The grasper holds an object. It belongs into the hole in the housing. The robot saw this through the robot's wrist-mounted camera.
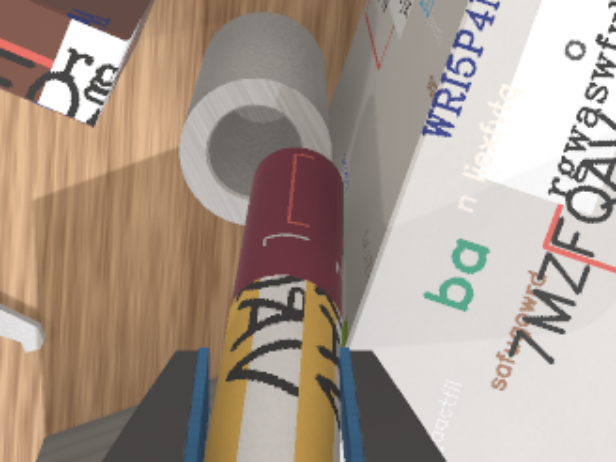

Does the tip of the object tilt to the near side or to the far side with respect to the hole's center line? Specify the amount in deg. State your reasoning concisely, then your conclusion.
If it were straight, the object would be seen about 29° from end-on
It's seen about 38° from end-on
Its rear end leans 38 - 29 = 9° to the far side, so its tip points to the near side
=> near side, 9°
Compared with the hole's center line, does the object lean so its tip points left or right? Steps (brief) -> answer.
Tip at [298, 186]
50 mm back along its center line: [275, 427]
If it were straight, that would be at [297, 381]
The difference has a component of 19.9 px left
At about 7.14 px/mm, that's 19.9 / 7.14 = 2.8 mm
Its rear end leans asin(2.8 / 50) = 3° that way, so its tip points right
=> right
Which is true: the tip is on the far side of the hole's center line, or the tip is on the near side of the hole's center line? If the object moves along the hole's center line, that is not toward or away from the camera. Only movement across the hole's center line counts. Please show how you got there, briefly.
Tip at [298, 186], hole at [255, 152]
Gap along the axis ≈ 16.1 mm
Pushed straight in, it lands at [298, 146]
Its miss has a component of 8.7 px to the near side
Scale that way ≈ 4.43 px/mm
Offset = 8.7 / 4.43 = 2.0 mm
=> near side
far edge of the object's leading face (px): [296, 226]
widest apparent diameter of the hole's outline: 94 px
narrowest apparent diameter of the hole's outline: 90 px
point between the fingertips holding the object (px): [274, 376]
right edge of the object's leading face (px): [344, 191]
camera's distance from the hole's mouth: 20.0 cm
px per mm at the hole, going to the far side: 4.4
